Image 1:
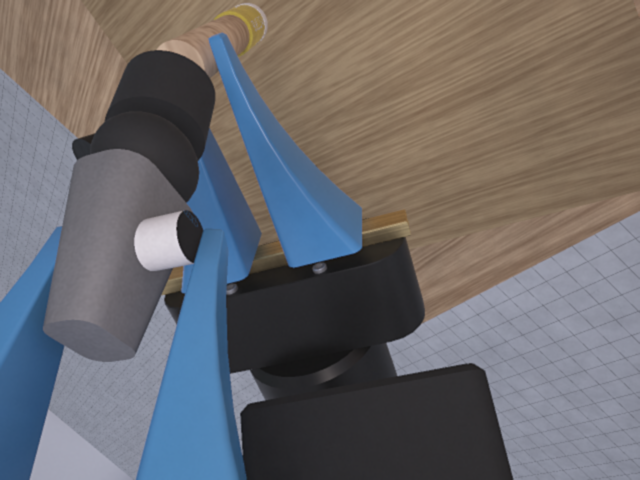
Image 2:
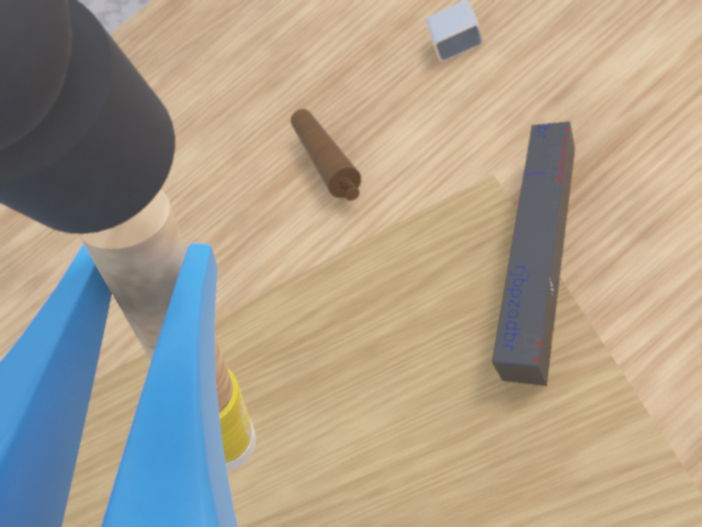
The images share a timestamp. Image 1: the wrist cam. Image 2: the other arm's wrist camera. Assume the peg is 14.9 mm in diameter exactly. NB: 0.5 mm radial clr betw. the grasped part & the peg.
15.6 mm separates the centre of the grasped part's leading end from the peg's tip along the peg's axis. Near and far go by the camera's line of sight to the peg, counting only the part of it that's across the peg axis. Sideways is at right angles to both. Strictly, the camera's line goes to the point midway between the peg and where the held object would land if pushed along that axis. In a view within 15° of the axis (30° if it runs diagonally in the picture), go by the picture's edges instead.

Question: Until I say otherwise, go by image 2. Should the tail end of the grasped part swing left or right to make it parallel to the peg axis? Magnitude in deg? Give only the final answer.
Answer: Right, 16 degrees
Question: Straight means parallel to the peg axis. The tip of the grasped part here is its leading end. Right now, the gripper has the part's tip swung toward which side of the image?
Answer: Right
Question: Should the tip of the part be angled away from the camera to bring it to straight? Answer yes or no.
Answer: no
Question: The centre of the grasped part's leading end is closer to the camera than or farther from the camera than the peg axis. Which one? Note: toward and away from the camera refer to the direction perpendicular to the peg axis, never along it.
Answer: Closer
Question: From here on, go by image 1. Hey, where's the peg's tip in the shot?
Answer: (178, 67)
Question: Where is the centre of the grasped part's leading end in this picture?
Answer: (170, 89)
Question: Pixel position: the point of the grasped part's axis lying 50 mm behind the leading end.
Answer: (121, 244)
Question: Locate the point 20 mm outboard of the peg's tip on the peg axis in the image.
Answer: (153, 83)
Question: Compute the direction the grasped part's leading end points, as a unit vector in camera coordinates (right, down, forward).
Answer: [0.02, -0.80, 0.60]
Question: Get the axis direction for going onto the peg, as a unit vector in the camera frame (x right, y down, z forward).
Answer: [0.07, -0.48, 0.87]
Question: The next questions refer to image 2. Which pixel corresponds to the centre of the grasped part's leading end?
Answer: (92, 152)
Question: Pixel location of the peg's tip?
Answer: (122, 213)
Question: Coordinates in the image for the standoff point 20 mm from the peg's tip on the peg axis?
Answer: (76, 111)
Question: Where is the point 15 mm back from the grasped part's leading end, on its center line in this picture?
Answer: (23, 95)
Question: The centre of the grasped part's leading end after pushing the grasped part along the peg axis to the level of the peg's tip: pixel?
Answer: (127, 227)
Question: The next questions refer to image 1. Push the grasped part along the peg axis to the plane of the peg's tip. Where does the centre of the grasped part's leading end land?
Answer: (188, 77)
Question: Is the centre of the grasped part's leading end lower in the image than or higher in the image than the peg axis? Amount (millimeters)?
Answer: Lower, 2.5 mm
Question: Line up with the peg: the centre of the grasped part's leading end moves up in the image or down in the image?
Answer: Up
